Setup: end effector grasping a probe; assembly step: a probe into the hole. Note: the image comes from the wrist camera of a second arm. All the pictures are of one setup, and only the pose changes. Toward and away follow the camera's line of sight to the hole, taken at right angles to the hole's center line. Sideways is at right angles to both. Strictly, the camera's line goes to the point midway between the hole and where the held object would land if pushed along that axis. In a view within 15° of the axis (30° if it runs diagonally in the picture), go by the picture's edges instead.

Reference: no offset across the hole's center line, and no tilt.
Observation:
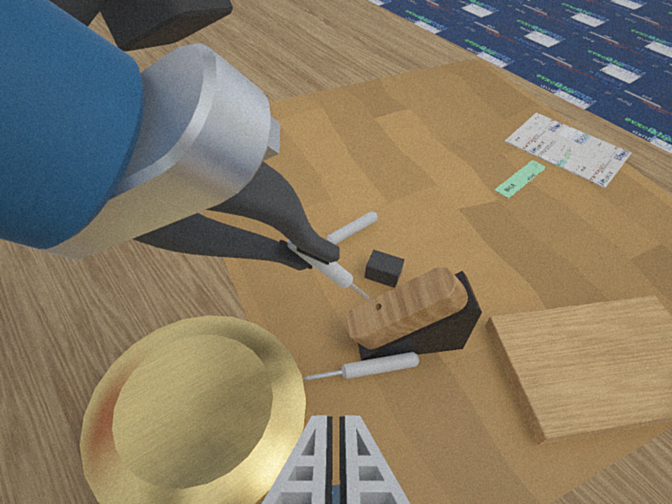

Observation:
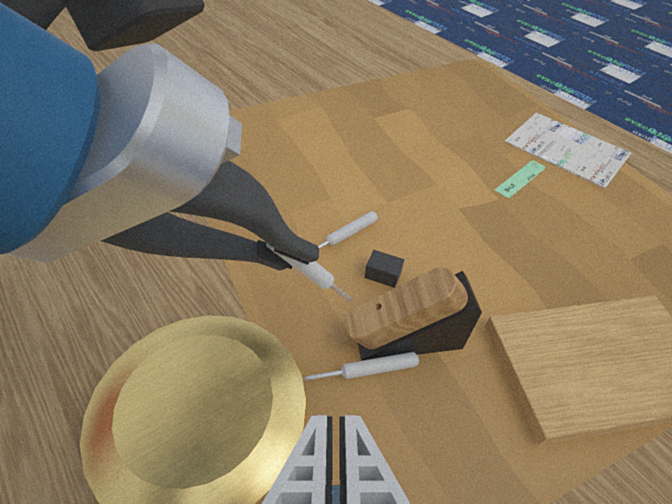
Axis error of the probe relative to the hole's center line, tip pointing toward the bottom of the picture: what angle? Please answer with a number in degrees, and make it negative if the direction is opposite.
+1
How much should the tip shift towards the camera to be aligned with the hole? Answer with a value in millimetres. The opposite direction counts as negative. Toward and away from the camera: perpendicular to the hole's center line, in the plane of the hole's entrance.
+5

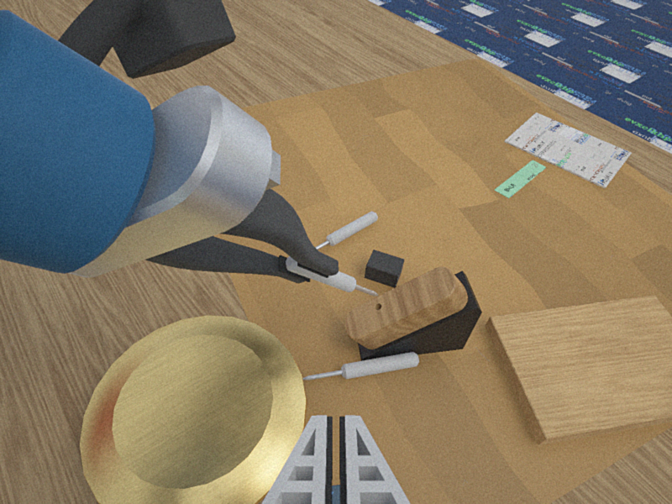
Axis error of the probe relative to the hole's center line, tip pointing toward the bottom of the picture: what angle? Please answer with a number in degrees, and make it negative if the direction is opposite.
-12
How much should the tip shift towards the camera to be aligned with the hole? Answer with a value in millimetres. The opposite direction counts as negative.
+5

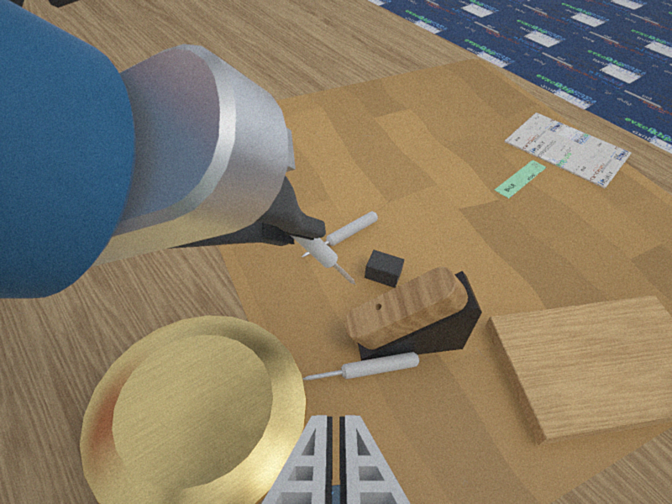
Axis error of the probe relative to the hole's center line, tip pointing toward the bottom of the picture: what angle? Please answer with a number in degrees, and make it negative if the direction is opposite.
+3
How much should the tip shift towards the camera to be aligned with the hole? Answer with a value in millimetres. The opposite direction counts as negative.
+2

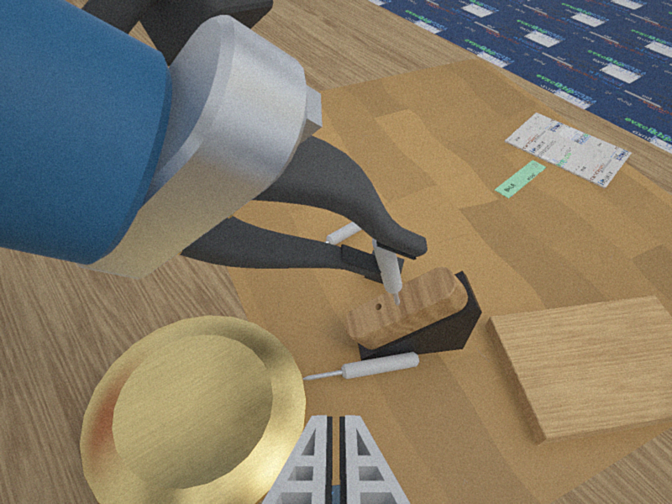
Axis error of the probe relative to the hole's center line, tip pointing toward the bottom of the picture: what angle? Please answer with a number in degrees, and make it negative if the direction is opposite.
+13
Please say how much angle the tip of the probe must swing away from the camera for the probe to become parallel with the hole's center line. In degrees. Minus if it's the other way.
-18
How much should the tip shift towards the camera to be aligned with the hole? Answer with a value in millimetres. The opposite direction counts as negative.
-18

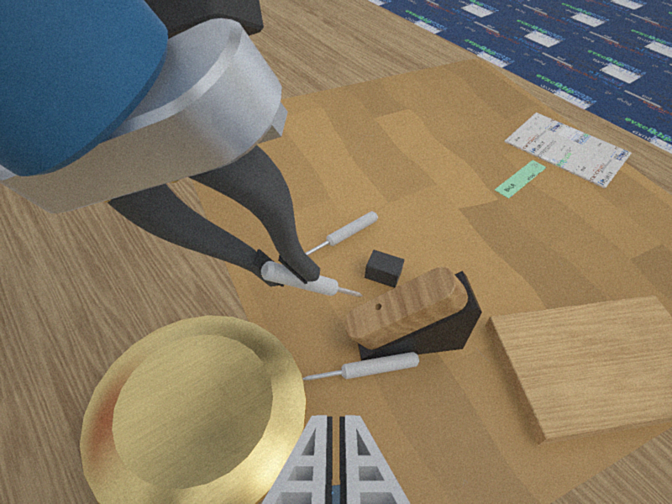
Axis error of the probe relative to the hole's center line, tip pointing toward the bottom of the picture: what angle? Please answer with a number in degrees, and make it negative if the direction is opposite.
-15
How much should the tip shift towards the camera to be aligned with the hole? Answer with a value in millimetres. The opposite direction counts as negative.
+3

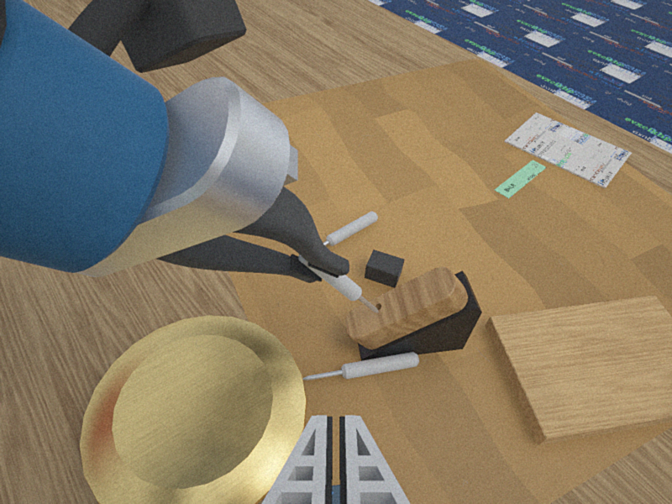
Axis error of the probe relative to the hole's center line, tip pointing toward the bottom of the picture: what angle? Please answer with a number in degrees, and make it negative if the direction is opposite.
+1
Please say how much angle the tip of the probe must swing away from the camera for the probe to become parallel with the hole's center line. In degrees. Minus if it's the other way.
+2
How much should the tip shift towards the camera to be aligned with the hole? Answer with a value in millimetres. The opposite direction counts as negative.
-3

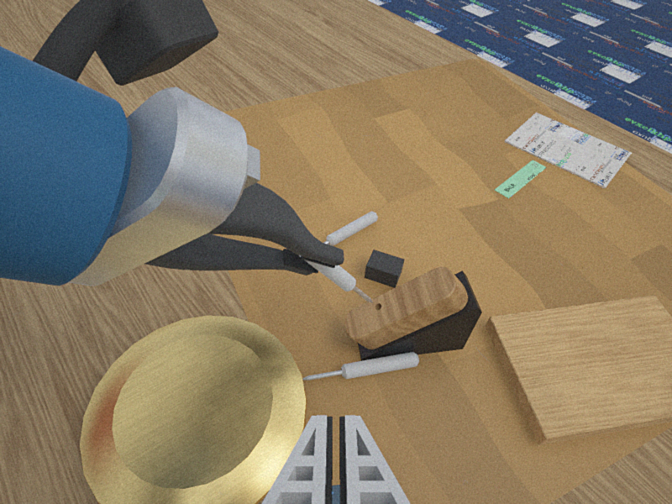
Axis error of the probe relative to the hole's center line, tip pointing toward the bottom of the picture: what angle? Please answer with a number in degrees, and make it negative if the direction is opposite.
0
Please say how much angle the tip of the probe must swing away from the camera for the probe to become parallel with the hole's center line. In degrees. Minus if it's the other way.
0
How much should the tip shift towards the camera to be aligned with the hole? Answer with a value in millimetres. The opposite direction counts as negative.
+4
